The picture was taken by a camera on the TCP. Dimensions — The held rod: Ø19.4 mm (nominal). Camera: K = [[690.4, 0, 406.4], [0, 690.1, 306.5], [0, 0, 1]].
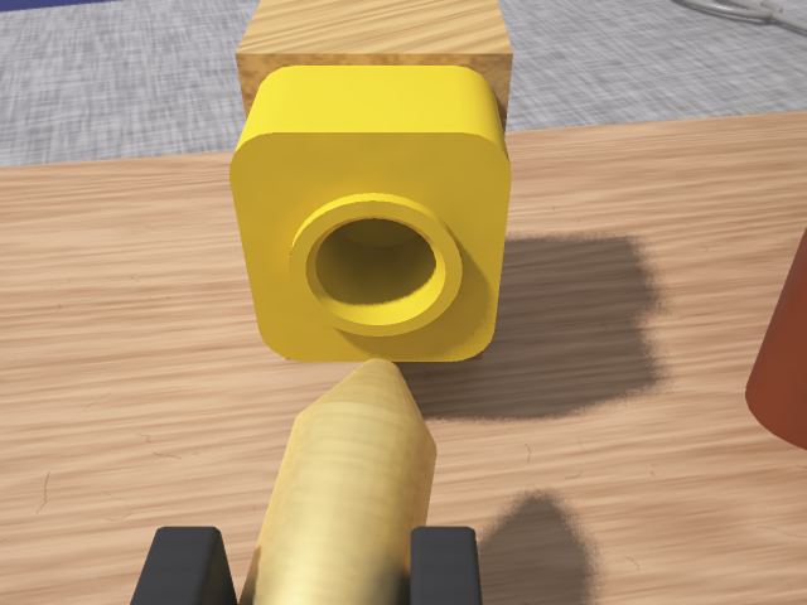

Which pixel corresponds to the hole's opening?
(375, 274)

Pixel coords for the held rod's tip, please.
(381, 369)

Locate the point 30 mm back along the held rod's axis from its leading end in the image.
(332, 581)

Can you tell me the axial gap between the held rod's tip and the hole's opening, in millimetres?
21 mm

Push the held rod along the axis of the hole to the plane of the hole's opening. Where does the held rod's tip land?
(385, 276)

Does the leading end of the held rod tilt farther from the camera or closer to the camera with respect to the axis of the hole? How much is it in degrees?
closer, 10°

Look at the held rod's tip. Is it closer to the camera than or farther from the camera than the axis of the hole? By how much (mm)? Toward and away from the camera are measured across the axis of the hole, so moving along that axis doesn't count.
0 mm

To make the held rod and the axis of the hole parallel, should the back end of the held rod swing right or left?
right

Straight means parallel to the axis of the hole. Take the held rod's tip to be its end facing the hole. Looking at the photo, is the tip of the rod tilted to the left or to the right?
To the right.
